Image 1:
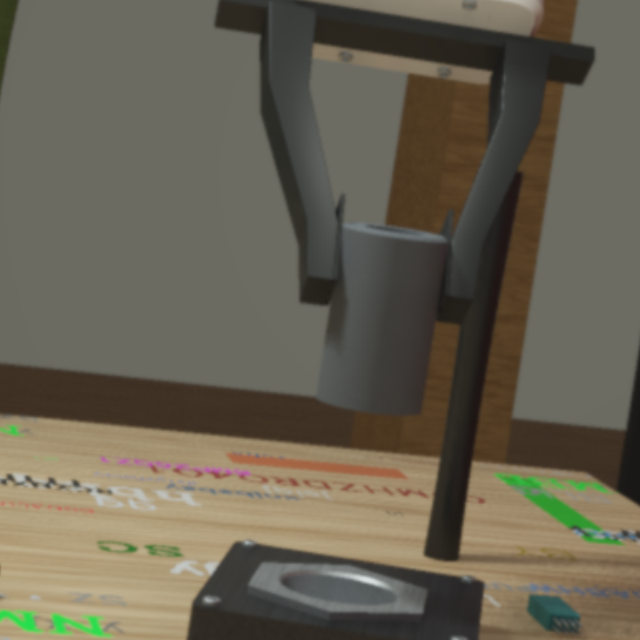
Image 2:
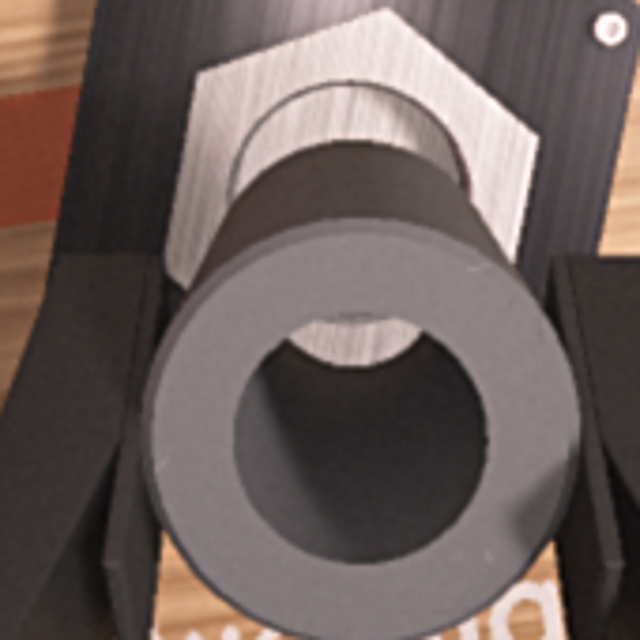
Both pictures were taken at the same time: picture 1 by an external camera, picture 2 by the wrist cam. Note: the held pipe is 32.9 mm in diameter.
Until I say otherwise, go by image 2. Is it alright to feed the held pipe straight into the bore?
Yes. It's lined up and straight, so push it straight in.
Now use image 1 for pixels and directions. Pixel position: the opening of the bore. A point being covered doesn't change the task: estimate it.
(340, 587)
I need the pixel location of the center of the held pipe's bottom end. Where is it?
(368, 404)
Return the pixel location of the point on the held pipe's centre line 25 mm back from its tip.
(381, 324)
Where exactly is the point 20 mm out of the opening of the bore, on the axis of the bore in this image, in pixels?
(349, 523)
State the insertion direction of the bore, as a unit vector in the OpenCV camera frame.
[-0.15, 0.99, 0.03]
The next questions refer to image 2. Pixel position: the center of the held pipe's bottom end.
(353, 283)
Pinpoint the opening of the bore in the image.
(349, 203)
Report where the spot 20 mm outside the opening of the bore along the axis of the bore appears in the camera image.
(350, 225)
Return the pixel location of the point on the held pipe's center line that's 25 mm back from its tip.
(355, 339)
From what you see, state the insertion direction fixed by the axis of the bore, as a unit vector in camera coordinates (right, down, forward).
[0.00, -0.06, 1.00]
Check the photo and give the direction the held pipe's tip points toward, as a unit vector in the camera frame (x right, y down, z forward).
[0.00, -0.06, 1.00]
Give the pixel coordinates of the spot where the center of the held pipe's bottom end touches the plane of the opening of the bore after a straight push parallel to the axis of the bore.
(349, 203)
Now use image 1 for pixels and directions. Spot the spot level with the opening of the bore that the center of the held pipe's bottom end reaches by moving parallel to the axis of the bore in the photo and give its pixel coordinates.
(340, 587)
